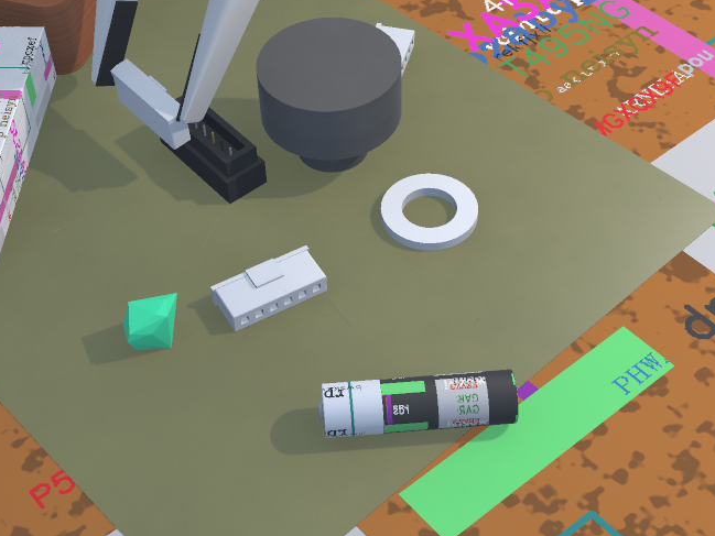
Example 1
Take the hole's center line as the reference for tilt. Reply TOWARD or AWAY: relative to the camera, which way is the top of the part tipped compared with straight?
TOWARD
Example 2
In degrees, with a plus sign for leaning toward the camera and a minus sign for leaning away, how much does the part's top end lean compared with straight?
+3.5°
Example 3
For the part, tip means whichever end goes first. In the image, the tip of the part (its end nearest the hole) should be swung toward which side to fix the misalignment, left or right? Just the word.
left
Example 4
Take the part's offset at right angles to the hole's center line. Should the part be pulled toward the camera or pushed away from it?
pulled
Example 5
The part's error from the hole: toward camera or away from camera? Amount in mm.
Away from camera, 7.3 mm.
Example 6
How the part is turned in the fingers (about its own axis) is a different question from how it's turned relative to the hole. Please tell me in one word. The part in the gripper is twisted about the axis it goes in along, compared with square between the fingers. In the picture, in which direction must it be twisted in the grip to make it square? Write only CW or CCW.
CCW
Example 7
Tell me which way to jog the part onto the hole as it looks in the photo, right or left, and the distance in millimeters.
Right, 20.7 millimeters
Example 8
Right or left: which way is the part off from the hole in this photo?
It's off to the left.
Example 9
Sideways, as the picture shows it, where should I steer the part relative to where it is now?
Further right
